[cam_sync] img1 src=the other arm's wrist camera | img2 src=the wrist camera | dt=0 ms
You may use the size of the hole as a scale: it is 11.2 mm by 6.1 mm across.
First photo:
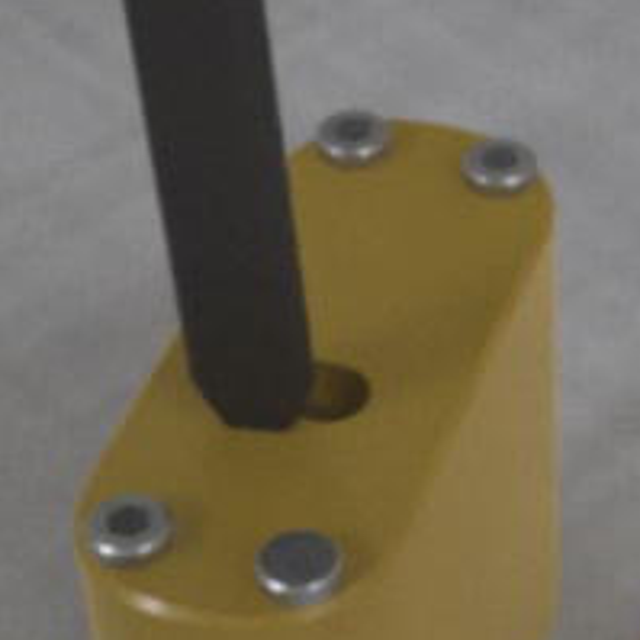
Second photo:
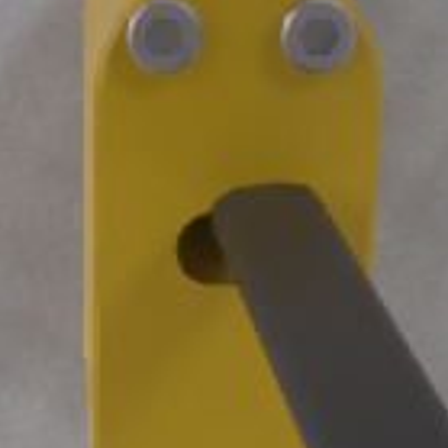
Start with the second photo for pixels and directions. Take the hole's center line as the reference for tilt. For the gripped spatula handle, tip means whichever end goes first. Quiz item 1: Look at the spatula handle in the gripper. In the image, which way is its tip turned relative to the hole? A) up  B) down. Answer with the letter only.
A
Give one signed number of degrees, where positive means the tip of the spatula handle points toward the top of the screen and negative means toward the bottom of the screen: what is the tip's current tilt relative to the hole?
2
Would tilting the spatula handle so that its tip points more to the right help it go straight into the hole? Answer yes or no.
yes
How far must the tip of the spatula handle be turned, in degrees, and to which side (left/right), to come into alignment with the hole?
3 degrees, right
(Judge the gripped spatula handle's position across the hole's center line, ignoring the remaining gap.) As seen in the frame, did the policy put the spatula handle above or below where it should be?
Above
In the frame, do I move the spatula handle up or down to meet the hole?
down
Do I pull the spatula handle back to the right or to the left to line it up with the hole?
left
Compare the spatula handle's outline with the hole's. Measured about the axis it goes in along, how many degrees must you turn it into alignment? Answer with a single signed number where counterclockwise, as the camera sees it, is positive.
-7 degrees
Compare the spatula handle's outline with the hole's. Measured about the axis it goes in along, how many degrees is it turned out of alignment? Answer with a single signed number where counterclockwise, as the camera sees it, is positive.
+7 degrees
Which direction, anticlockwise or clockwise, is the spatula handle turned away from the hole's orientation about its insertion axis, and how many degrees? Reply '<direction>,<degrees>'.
anticlockwise,7
